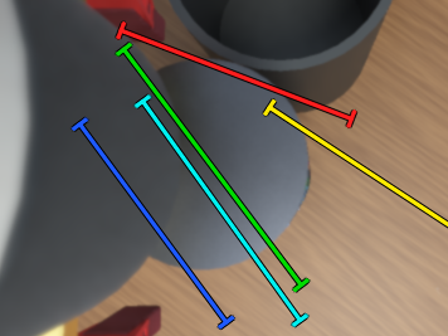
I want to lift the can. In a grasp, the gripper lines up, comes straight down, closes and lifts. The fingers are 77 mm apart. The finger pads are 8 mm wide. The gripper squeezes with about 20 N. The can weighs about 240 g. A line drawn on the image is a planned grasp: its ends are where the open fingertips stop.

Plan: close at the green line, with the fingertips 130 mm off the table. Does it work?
Yes
